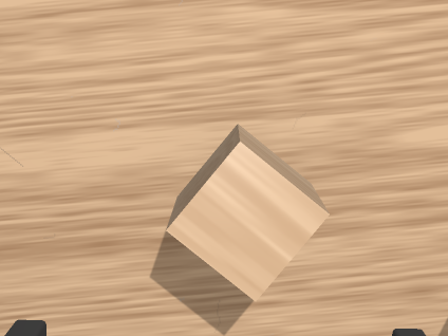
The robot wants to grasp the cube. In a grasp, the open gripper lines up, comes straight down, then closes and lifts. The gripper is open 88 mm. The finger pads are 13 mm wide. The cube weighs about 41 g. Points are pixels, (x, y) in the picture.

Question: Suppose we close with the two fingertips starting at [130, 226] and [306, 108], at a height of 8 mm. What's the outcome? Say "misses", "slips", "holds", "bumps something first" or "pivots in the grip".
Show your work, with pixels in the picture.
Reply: Way in: clear.
The fingers overlap it by 33 mm from their tips.
Width at the pads: 43 mm
Once gripped, the pads press on it about 10° from head-on.
Weight: about 41 g
Center of mass: [245, 204], 17 mm horizontally from the middle of where it's gripped
The pads can hold that.
Answer: holds
